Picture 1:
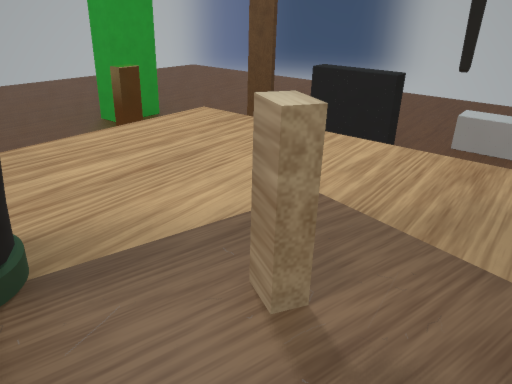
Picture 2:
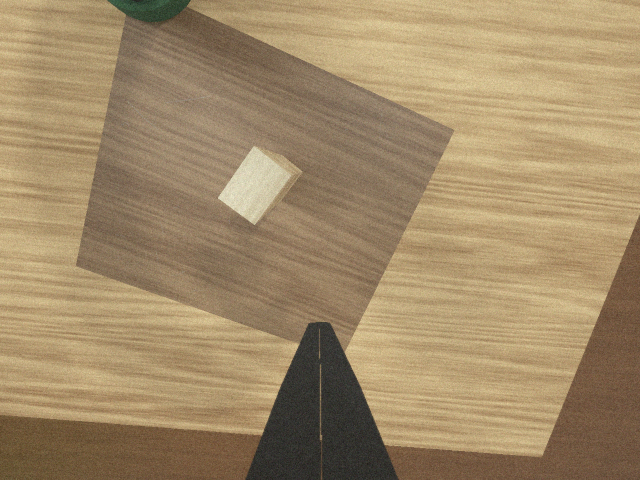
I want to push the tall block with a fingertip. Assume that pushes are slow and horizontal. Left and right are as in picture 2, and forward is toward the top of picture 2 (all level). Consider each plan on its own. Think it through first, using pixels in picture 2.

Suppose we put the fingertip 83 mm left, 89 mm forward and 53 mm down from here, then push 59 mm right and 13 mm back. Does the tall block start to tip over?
Center of mass: (271, 181)
Path: (194, 162) to (283, 182)
The push is 85 mm up, and the edge of the base is 13 mm past the center of mass.
Tipping takes table friction over about 0.2, and most tables have more.
Answer: Yes.

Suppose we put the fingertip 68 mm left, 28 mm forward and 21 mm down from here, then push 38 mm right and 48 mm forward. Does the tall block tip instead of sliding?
Center of mass: (271, 181)
Path: (207, 266) to (265, 186)
The push is 117 mm up, and the edge of the base is 18 mm past the center of mass.
Tipping takes table friction over about 0.2, and most tables have more.
Answer: Yes.
